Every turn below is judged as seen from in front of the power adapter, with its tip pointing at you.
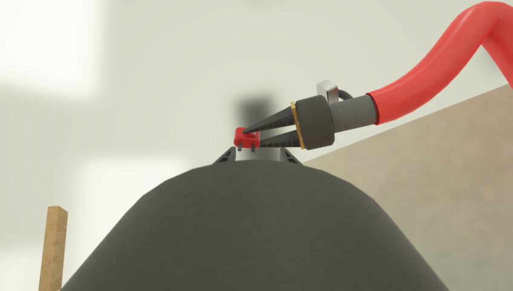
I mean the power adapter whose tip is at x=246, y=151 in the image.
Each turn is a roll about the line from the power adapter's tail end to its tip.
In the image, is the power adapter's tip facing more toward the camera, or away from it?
Toward
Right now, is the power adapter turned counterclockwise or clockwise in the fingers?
Clockwise
